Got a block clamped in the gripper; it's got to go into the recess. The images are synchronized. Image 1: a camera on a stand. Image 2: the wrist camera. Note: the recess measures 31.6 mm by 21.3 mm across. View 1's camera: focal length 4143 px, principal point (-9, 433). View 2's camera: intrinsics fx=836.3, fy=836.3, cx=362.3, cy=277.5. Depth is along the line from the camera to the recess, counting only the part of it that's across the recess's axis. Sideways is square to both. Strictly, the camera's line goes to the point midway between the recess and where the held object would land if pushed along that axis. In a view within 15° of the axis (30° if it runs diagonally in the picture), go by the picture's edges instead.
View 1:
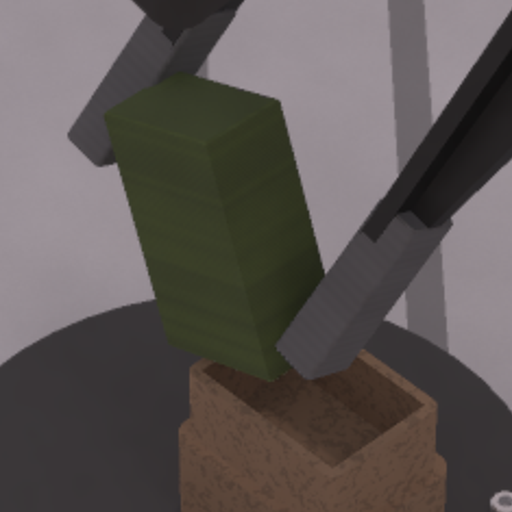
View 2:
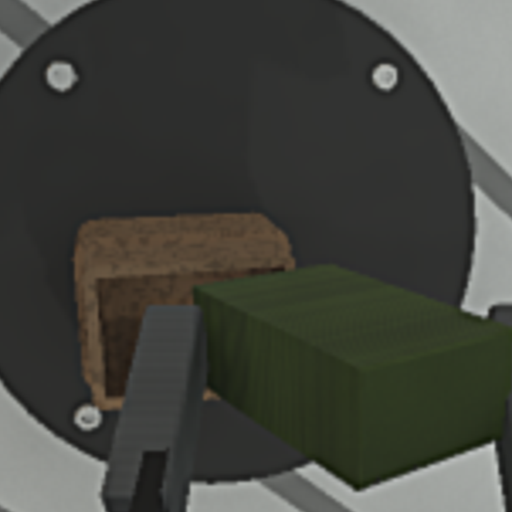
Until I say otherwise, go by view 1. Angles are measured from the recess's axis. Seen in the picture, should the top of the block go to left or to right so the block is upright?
right

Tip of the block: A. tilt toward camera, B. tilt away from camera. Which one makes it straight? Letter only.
B

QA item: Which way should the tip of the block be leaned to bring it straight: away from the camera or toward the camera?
The tip should be leaned 15.1° away from the camera.

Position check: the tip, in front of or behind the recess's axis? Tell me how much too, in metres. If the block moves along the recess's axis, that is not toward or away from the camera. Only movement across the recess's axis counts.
Behind, 0.0061 m

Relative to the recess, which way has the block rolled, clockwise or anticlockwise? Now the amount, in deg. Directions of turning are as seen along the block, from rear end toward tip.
0.0 degrees

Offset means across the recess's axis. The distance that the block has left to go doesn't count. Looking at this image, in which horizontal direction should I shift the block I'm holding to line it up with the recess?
To the right.

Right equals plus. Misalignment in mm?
-9.7 mm
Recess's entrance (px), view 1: (312, 387)
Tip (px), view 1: (254, 342)
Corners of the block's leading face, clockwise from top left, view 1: (173, 346), (238, 304), (337, 338), (271, 382)
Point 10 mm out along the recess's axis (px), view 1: (312, 345)
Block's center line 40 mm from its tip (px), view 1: (198, 134)
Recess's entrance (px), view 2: (196, 331)
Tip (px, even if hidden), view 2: (263, 319)
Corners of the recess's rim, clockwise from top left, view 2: (96, 278), (284, 266), (286, 380), (105, 399)
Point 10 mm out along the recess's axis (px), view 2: (202, 350)
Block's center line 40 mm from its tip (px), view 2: (414, 393)
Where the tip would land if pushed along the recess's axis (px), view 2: (259, 311)
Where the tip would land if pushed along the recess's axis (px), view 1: (254, 361)

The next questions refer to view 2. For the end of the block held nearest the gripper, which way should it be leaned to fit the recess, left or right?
left

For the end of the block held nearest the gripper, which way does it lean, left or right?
right
